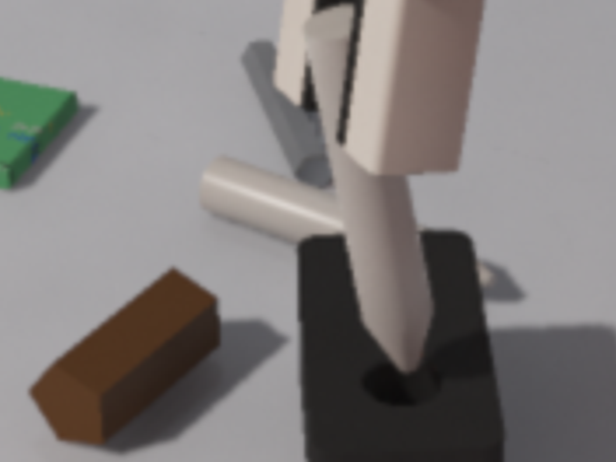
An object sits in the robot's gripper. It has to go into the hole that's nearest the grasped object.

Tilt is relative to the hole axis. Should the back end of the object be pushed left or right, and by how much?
Right, 10°

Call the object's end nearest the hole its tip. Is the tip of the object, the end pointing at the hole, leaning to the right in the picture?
Yes

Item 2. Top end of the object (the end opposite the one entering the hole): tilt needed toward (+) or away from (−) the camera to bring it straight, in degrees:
4°

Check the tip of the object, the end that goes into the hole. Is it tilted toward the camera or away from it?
Toward the camera

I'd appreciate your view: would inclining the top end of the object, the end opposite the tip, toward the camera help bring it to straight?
Yes

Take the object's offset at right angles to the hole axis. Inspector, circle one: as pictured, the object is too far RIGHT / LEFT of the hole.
Right

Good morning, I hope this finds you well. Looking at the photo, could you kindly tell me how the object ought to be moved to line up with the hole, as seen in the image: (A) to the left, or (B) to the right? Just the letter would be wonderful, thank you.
A

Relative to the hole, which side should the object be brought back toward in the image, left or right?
Left
